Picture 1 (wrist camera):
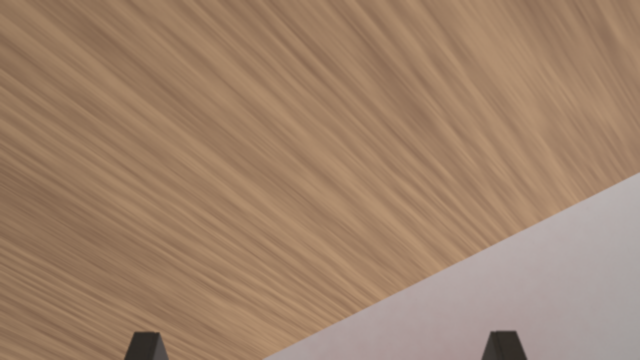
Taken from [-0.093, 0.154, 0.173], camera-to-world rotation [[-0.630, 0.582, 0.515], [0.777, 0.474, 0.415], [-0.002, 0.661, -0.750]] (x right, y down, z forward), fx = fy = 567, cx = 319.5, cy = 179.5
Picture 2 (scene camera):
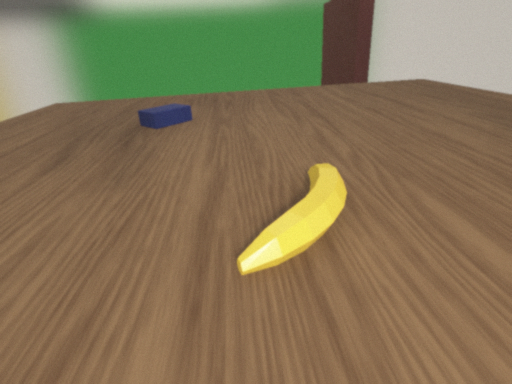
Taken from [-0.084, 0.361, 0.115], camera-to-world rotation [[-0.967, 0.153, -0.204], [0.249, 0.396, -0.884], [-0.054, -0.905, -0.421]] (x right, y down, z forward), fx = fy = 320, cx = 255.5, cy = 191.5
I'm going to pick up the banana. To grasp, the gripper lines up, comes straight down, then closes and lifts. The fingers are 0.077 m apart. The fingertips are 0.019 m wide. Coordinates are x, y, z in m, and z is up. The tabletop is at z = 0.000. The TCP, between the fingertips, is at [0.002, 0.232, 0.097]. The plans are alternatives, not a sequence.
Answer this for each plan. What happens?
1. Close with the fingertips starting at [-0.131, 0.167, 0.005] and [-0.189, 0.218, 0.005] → It's held firmly, and lifts cleanly.
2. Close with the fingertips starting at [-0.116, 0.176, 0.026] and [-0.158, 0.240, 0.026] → The fingers miss it, and close on air.
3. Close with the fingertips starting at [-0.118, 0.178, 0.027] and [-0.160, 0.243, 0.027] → The fingers miss it, and close on air.
